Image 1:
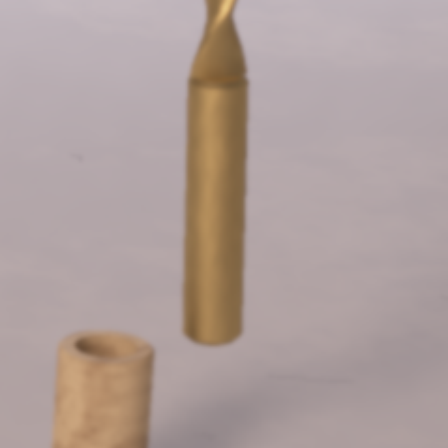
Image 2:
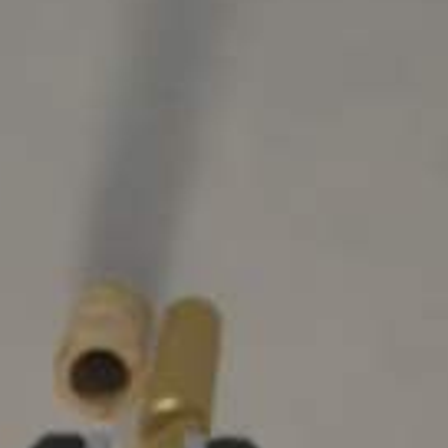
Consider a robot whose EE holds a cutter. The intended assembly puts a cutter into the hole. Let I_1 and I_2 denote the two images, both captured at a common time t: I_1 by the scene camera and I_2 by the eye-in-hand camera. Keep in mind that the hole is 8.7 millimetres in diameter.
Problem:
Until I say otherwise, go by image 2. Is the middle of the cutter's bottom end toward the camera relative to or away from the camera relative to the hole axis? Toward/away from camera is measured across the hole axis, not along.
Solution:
toward
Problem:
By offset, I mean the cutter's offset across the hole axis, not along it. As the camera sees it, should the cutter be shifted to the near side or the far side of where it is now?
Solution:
the far side
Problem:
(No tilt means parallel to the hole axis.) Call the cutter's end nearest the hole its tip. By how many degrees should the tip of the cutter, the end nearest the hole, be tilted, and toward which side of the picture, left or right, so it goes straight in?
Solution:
2° to the left
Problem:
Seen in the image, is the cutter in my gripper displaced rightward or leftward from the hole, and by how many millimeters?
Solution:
Rightward, 11.6 mm
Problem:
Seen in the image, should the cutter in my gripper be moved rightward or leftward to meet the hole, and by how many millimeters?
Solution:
Leftward, 11.6 mm
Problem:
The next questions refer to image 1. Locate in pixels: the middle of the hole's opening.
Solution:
(106, 346)
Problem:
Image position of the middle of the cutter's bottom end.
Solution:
(212, 337)
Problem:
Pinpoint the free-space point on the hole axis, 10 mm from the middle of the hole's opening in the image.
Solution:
(110, 276)
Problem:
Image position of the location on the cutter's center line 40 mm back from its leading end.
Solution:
(218, 53)
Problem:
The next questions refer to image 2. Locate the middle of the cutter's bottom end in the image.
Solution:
(192, 323)
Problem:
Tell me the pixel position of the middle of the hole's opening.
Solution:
(99, 377)
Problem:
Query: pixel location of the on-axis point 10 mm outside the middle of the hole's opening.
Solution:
(93, 404)
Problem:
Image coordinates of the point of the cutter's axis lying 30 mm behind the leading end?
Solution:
(177, 410)
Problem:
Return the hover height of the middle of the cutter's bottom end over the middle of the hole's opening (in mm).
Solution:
0.3 mm
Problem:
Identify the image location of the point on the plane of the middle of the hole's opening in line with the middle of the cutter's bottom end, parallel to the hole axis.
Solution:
(193, 322)
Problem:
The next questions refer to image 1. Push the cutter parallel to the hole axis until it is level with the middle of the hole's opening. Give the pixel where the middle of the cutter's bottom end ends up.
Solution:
(212, 339)
